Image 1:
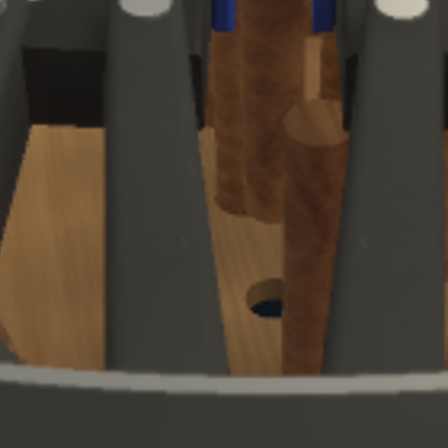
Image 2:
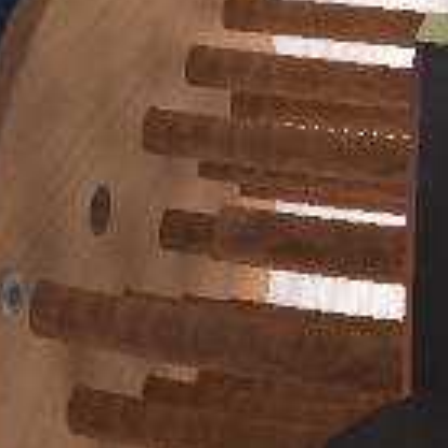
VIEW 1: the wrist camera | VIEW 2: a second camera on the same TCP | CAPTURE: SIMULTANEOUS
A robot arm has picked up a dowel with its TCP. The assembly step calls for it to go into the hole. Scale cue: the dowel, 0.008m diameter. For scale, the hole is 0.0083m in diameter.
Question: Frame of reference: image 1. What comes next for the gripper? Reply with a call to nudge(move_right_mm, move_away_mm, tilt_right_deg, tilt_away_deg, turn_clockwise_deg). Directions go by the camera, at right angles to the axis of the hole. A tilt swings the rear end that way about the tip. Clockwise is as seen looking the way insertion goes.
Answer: nudge(0.0, 0.0, 0, 0, 0)
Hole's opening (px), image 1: (273, 298)
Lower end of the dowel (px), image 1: (274, 203)
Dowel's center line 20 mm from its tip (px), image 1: (273, 95)
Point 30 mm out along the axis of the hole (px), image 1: (274, 153)
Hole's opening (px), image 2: (100, 210)
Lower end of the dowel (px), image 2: (220, 229)
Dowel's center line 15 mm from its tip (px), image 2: (316, 242)
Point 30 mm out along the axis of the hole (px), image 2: (281, 238)
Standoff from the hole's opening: 2.0 cm
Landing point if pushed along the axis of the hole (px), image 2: (100, 210)
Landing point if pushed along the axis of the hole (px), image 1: (274, 298)
